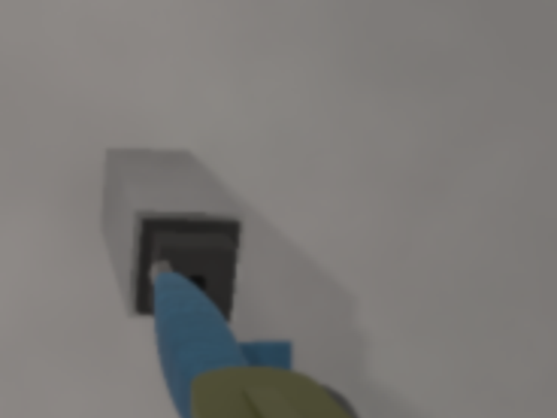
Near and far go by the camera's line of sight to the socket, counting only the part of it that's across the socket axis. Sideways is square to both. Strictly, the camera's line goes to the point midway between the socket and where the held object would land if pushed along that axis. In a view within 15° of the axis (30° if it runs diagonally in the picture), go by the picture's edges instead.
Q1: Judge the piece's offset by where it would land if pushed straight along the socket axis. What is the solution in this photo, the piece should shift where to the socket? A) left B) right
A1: B
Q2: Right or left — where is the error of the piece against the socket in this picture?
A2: Left
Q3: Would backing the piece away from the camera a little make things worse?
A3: No
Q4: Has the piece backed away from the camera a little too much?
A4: No
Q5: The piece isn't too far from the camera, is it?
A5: No, it isn't.
